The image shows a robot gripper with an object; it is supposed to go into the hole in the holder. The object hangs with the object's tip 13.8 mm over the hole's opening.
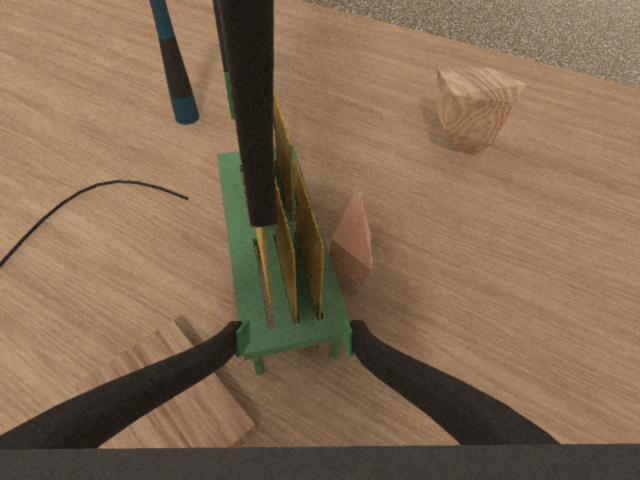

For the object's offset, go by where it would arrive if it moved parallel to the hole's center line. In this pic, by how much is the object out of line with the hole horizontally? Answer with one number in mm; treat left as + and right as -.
-0.8 mm

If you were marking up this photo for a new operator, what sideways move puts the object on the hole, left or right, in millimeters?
Left, 0.8 mm
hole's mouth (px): (263, 279)
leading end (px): (262, 262)
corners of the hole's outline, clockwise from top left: (253, 238), (258, 238), (275, 327), (269, 328)
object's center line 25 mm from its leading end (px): (258, 227)
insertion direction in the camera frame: [-0.02, 0.64, 0.77]
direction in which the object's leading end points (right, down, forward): [-0.03, 0.65, 0.76]
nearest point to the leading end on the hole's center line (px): (261, 263)
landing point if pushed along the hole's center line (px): (265, 279)
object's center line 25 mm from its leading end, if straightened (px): (258, 227)
